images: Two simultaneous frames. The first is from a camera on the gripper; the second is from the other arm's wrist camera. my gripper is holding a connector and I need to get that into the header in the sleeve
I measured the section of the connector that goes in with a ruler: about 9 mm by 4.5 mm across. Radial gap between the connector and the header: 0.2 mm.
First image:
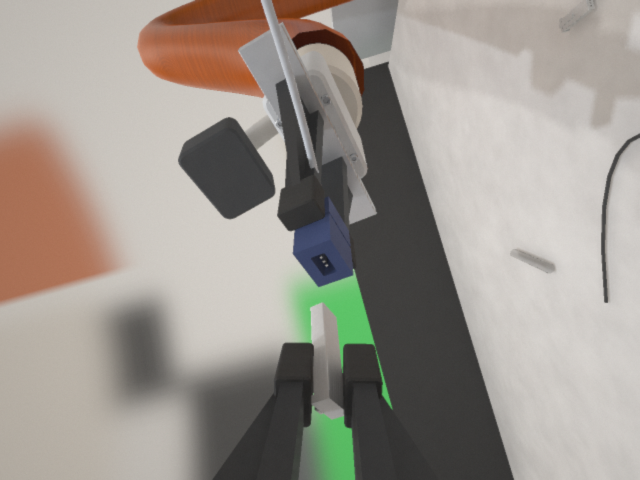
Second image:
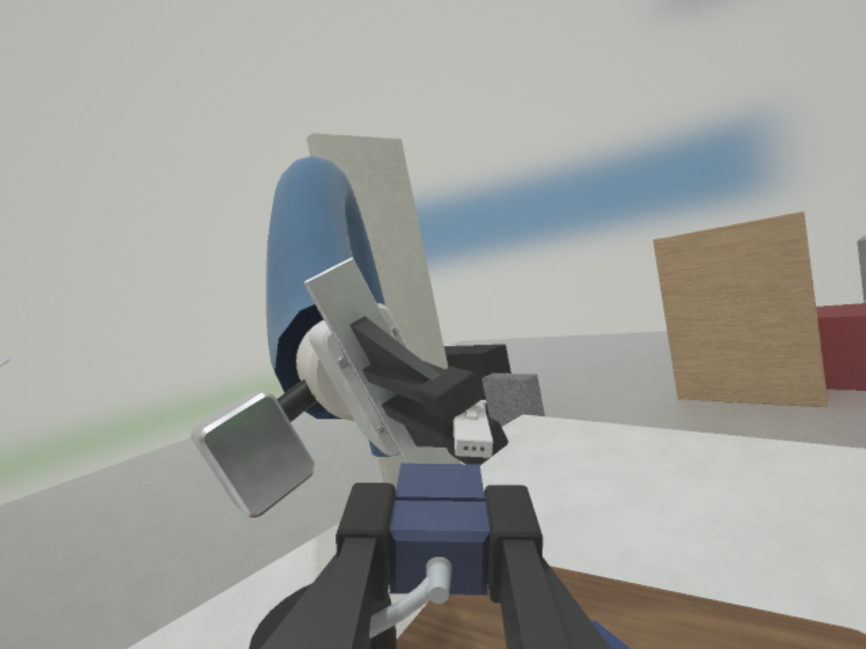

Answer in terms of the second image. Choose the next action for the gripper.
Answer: Tilt the connector's tail end 3 deg towards the camera, pivoting on its tip. Twist it 2 deg clockwise, as seen from its tail end. Move the connector 8.5 mm left and 3.8 mm away from the camera. Then slide it straight in.

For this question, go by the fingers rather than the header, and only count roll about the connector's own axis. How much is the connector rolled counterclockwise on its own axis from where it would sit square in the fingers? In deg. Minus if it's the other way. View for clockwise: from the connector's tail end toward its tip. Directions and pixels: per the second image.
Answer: 29
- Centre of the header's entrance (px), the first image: (324, 264)
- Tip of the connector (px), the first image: (323, 312)
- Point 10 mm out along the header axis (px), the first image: (324, 289)
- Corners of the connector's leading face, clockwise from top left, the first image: (310, 306), (322, 301), (336, 317), (324, 322)
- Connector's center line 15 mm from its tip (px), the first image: (326, 355)
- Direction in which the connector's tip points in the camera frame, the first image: [-0.06, -0.64, 0.77]
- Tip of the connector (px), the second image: (474, 448)
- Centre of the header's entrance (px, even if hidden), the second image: (439, 490)
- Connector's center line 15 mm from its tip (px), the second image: (470, 425)
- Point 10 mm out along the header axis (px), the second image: (440, 467)
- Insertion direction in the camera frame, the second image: [-0.01, 0.21, -0.98]
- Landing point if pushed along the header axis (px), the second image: (477, 472)
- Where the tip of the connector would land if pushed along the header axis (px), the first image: (323, 284)
